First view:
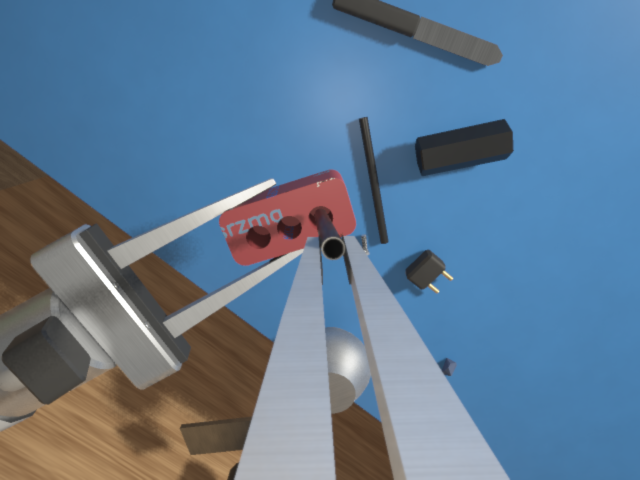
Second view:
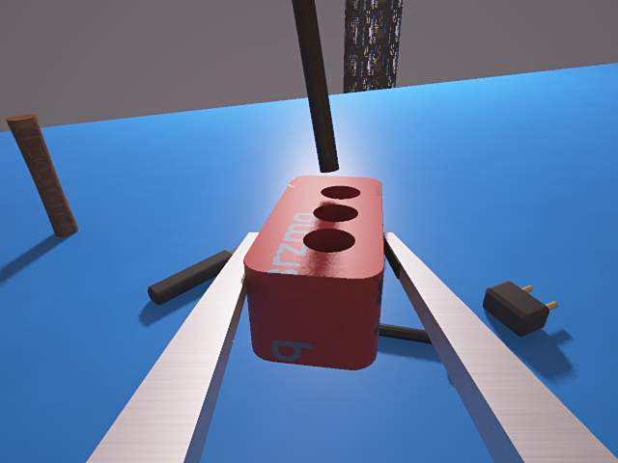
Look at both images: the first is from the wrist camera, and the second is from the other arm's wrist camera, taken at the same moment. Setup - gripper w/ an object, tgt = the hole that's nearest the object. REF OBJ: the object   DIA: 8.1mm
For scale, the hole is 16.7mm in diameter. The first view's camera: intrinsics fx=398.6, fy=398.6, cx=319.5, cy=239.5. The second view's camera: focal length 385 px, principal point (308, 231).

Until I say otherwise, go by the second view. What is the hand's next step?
Tilt the object's back end 9 degrees right and 5 degrees towards the camera, pivoting on its tip. Shift the object 4.7 mm right. Then slide it straight in.
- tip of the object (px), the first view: (320, 214)
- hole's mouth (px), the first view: (320, 218)
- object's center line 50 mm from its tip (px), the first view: (324, 224)
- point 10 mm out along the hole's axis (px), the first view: (321, 222)
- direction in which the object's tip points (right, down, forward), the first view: [-0.04, -0.16, 0.99]
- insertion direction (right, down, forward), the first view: [-0.03, -0.33, 0.94]
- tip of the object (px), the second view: (329, 170)
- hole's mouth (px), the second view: (340, 192)
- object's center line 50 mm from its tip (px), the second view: (309, 37)
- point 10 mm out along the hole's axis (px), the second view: (341, 169)
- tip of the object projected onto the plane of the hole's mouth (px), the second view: (329, 190)
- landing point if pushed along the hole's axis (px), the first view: (320, 211)
